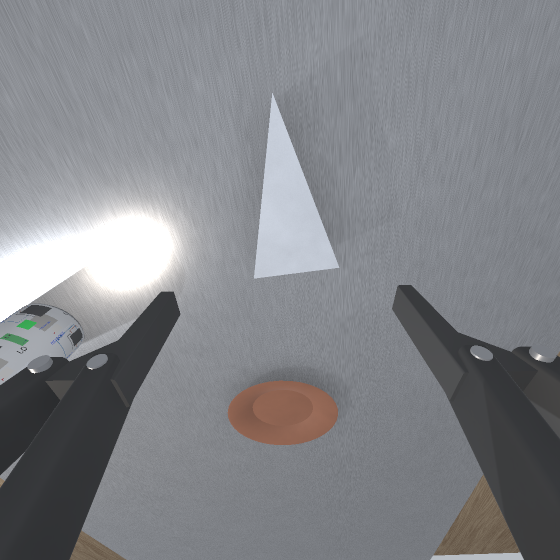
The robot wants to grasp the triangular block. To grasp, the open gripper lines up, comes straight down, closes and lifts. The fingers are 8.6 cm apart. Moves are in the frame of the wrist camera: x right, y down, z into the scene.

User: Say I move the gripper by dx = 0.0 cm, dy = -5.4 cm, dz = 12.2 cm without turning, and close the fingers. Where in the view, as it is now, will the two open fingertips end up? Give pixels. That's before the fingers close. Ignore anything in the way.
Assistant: (233, 229) and (330, 226)

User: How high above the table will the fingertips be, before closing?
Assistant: 2.1 cm

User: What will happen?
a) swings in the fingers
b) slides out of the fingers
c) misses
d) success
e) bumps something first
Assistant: d
